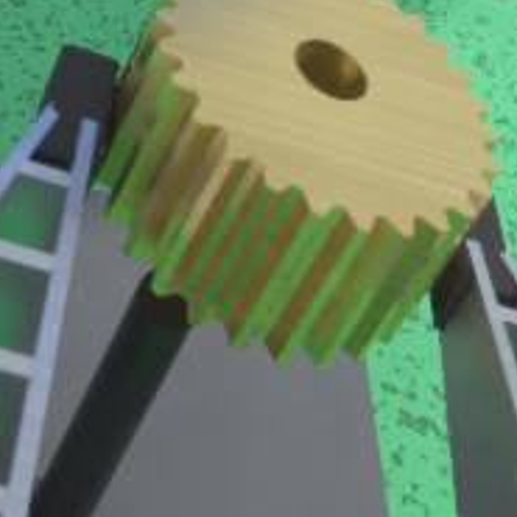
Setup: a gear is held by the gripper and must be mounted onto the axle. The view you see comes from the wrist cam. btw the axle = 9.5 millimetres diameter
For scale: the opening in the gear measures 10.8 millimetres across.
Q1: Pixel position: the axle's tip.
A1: [169, 298]
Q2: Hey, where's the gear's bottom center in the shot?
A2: [262, 190]
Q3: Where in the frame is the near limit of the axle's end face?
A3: [155, 324]
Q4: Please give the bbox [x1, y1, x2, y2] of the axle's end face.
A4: [137, 267, 200, 330]
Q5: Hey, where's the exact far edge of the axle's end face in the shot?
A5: [182, 273]
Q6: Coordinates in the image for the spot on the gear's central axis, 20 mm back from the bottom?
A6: [321, 85]
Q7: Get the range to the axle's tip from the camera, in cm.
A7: 17.1 cm
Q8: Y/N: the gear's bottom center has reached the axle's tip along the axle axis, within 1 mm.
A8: No
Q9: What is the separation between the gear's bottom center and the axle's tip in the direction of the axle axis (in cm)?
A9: 1.95 cm
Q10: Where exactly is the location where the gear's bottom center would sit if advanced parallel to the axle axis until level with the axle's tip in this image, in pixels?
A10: [212, 284]
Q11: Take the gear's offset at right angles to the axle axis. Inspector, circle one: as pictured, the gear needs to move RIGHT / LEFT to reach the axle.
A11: Left
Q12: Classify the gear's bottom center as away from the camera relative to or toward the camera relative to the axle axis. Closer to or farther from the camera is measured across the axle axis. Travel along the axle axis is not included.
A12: Away
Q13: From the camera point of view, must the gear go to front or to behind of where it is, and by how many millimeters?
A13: To front, 6.0 mm
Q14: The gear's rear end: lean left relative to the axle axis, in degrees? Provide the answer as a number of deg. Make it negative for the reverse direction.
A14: -1
